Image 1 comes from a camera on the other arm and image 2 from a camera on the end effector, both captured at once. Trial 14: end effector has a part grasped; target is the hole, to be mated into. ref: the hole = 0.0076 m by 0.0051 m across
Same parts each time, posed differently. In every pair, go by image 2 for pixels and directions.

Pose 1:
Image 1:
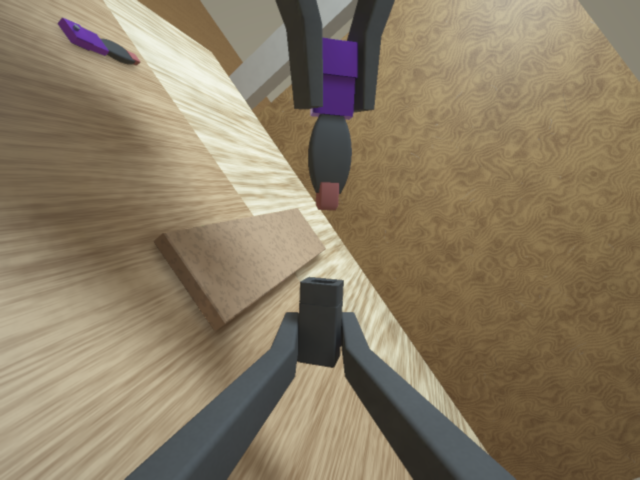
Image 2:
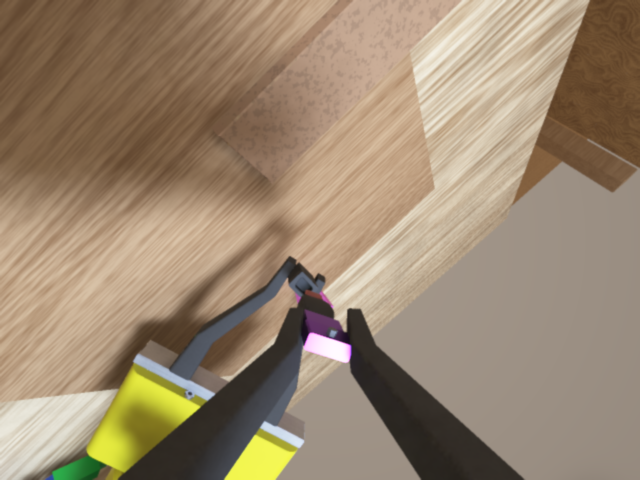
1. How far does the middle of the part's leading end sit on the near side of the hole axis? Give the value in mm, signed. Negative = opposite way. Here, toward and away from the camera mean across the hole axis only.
1.2
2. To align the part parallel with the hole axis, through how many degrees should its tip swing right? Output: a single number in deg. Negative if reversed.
0
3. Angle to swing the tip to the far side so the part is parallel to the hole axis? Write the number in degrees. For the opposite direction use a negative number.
0

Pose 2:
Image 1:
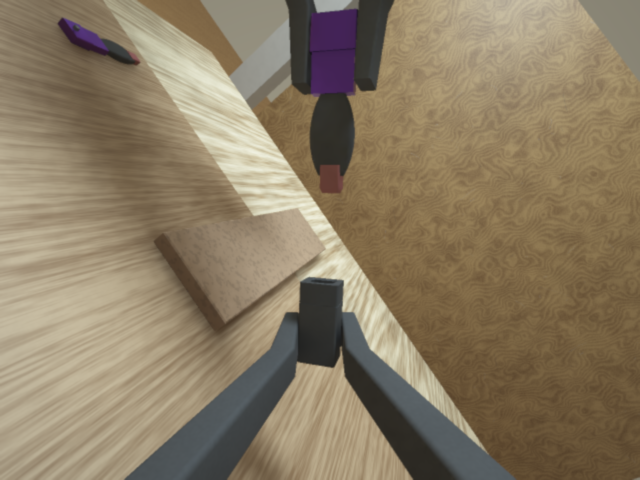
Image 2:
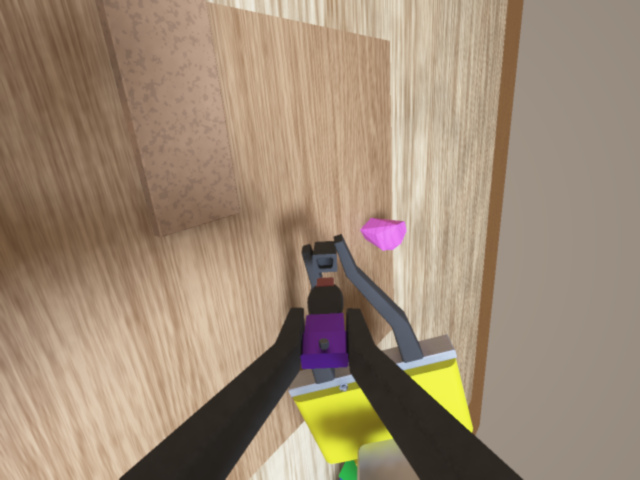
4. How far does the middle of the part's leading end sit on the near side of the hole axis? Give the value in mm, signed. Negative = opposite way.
1.4
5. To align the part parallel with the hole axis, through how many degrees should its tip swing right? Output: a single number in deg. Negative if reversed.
1
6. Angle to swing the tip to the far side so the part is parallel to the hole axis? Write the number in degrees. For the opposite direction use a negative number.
5

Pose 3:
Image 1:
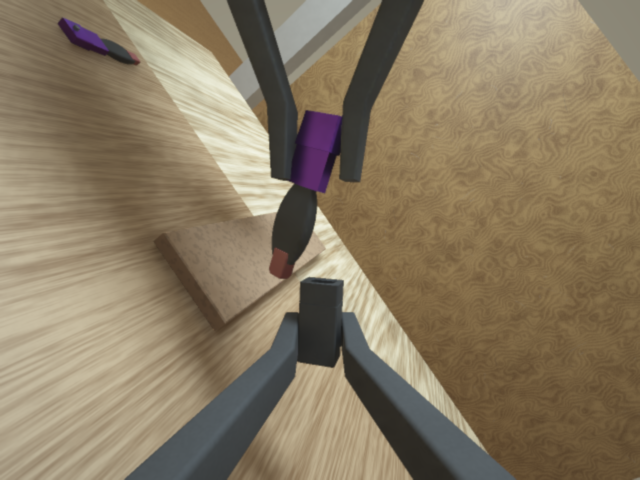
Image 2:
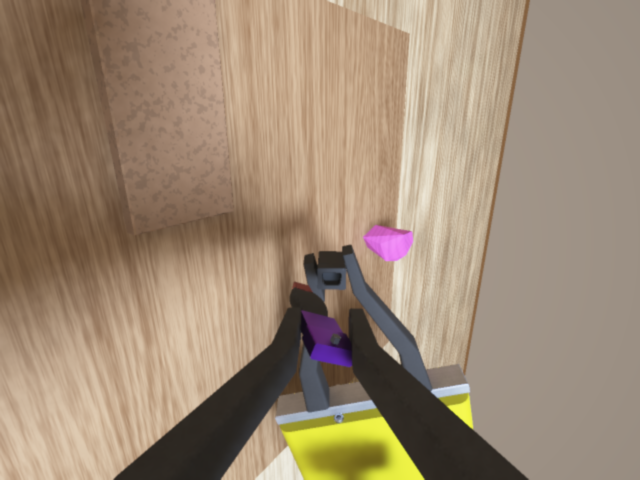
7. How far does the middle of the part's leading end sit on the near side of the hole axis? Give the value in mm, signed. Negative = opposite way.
-4.1
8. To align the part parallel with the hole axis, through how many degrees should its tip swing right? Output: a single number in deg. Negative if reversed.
16
